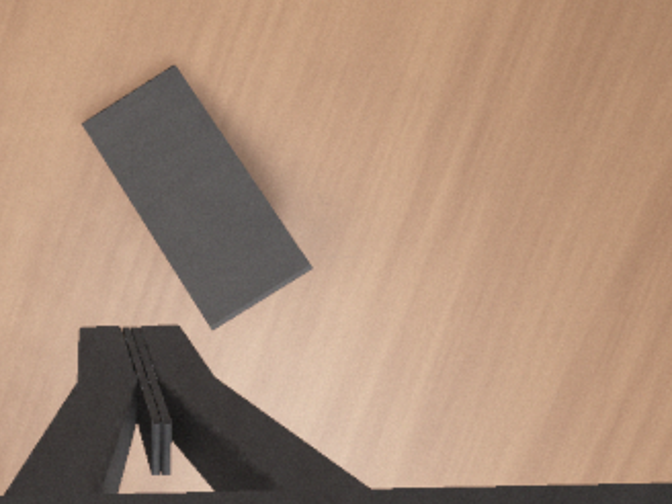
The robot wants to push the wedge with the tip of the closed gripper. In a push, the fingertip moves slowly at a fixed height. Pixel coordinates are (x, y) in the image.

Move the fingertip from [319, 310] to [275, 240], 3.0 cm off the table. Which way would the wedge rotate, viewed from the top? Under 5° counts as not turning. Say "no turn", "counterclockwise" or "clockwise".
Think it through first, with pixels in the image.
In the image, it goes mostly up.
The center of mass is at [205, 214]. Projected to the push's height, it's at [216, 228].
The push's line passes right of the center of mass.
Pushing up, right of the center of mass, turns it counterclockwise.
Answer: counterclockwise
